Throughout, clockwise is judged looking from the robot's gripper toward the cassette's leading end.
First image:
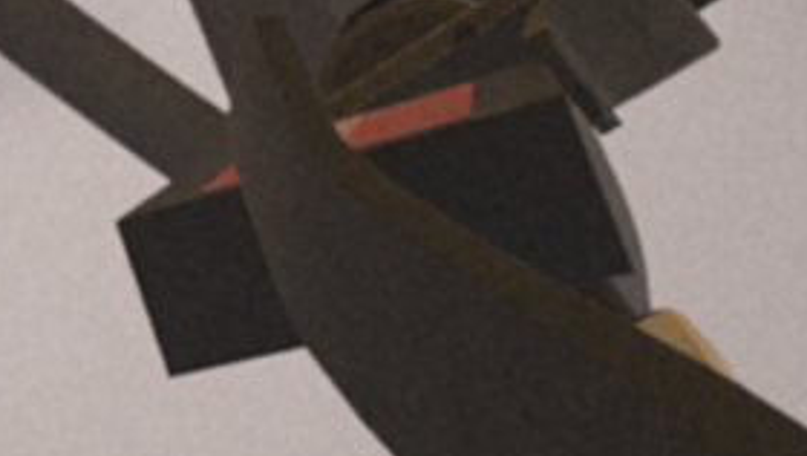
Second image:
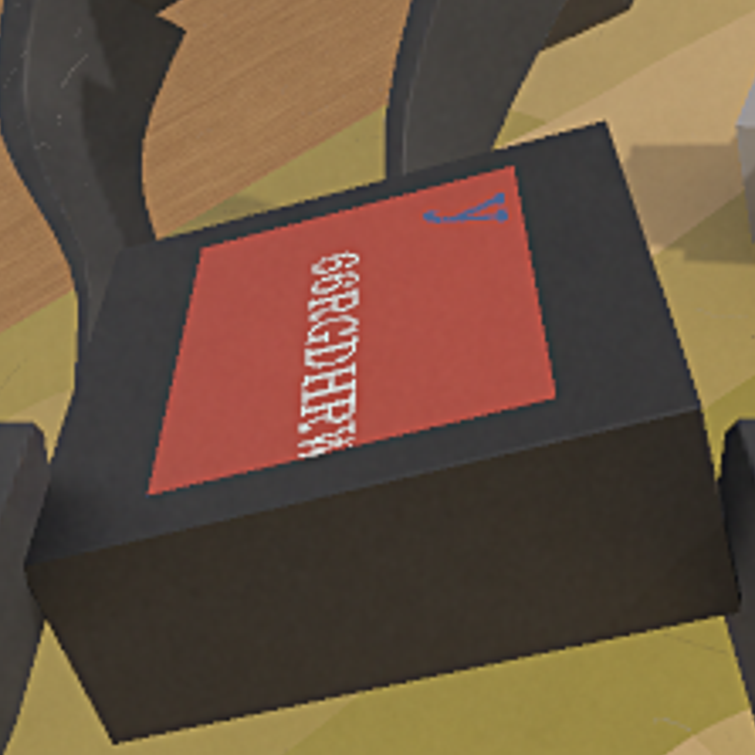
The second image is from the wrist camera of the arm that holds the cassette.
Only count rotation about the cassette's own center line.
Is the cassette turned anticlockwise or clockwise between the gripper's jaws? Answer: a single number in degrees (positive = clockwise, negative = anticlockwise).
-15.9
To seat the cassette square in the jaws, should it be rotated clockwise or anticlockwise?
Clockwise
